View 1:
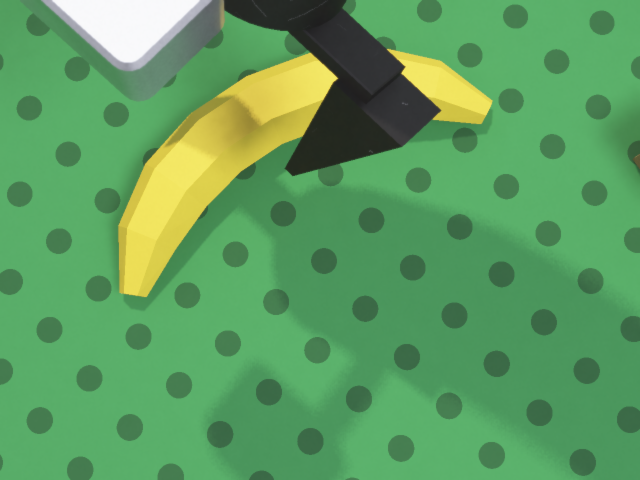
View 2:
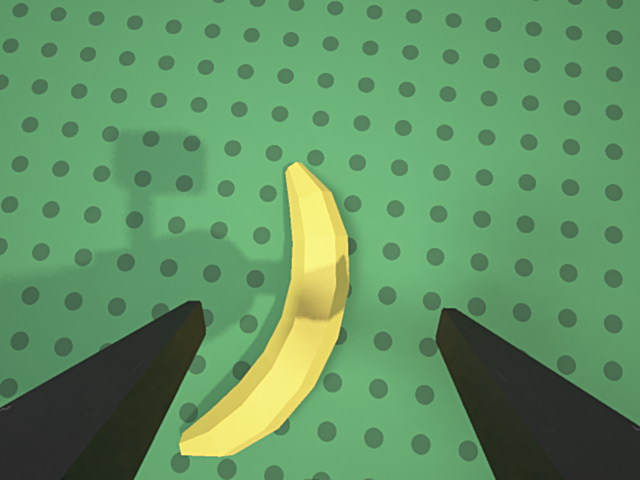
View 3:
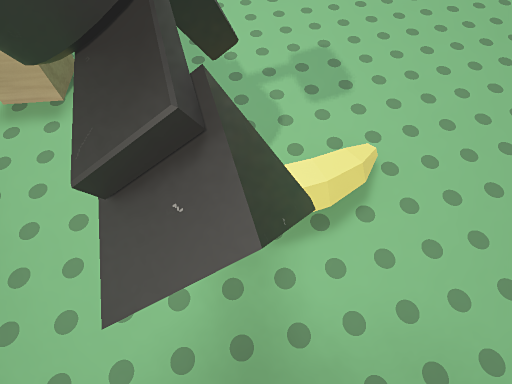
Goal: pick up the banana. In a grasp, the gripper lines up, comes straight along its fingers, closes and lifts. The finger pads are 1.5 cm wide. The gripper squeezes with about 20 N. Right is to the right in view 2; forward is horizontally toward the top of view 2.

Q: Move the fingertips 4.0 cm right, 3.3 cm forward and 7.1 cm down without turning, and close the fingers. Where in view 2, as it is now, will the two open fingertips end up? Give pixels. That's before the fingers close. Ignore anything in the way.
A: (316, 246) and (453, 249)

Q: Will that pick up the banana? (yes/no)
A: no
